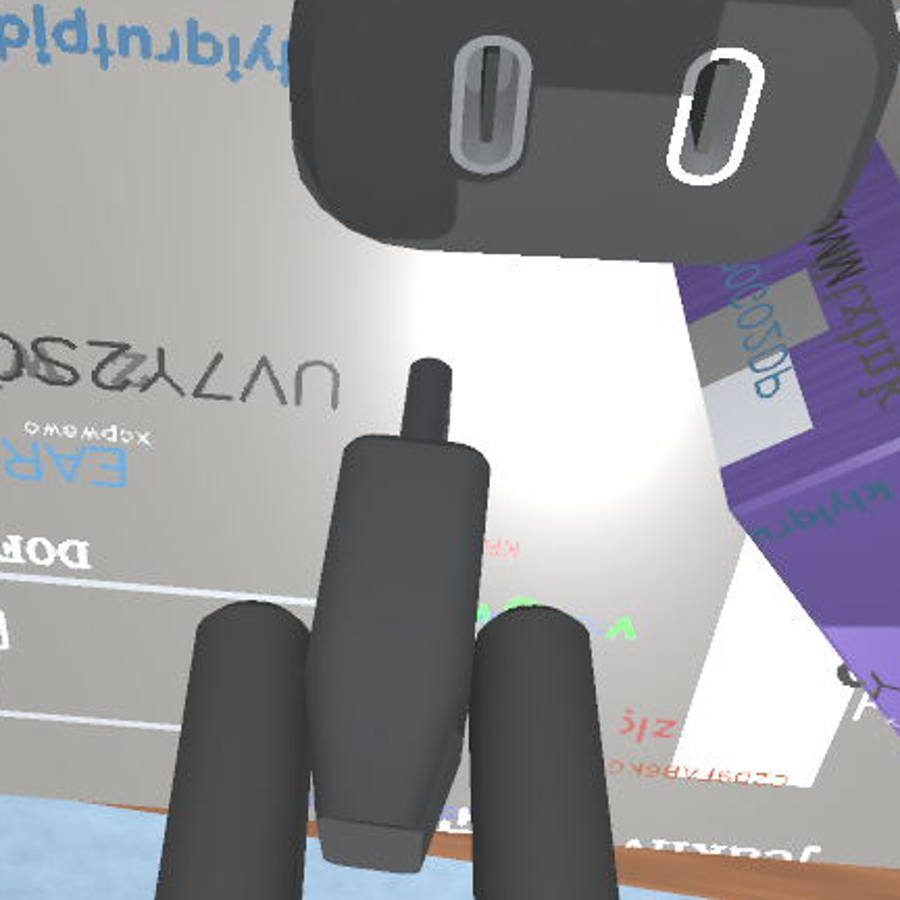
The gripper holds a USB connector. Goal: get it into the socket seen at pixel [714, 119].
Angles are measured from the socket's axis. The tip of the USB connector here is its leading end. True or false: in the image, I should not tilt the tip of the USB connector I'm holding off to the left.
False
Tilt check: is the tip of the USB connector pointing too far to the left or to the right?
right
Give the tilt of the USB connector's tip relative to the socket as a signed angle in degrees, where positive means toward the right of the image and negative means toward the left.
+5.0°
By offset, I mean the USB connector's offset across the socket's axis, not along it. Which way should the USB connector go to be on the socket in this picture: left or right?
right
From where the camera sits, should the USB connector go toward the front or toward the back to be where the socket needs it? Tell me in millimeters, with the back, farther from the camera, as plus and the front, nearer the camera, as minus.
-10.1 mm
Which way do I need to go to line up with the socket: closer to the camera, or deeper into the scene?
Closer to the camera.
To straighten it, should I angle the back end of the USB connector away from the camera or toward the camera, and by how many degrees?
Toward the camera, 6.0 degrees
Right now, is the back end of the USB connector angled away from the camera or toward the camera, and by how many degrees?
Away from the camera, 6.0 degrees
